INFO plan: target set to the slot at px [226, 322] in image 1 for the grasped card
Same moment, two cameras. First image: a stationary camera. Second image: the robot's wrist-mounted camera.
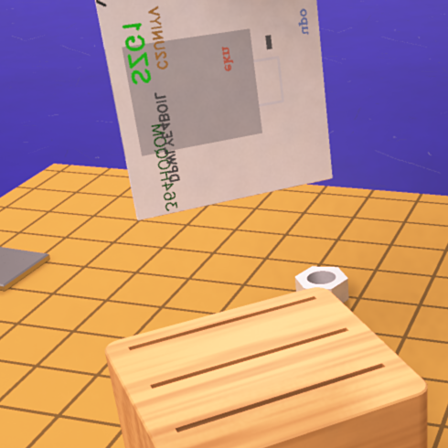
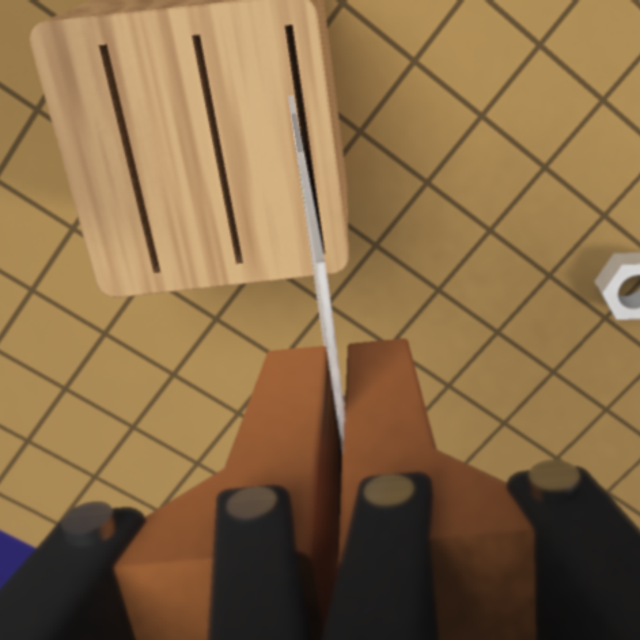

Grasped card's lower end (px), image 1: (238, 198)
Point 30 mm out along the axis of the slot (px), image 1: (213, 223)
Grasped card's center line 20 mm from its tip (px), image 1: (228, 122)
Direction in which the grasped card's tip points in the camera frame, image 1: [0.07, 0.89, 0.45]
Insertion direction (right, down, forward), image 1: [0.03, 0.85, 0.52]
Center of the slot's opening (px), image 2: (306, 146)
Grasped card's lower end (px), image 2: (309, 228)
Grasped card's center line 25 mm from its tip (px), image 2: (317, 275)
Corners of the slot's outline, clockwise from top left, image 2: (284, 27), (293, 26), (325, 252), (317, 253)
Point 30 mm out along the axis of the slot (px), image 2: (301, 185)
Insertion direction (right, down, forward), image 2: [-0.06, -0.45, 0.89]
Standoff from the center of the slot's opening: 34.9 mm
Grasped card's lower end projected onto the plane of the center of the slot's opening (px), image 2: (314, 178)
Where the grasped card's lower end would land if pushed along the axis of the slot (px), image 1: (251, 313)
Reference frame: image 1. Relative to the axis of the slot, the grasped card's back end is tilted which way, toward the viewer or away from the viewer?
Away
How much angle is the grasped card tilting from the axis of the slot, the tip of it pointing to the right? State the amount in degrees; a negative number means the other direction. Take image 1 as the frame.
1
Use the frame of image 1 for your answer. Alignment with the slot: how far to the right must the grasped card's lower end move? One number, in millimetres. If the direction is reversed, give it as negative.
-7.3
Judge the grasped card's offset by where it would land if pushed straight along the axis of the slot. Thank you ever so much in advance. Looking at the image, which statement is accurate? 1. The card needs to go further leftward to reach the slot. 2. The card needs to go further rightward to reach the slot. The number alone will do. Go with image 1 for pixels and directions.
1
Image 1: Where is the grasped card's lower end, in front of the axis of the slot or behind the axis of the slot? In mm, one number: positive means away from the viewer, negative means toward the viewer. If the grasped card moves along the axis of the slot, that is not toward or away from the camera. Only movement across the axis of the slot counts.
3.1
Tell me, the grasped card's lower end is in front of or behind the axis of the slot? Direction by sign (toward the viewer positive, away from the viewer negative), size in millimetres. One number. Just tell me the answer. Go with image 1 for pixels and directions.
-3.1
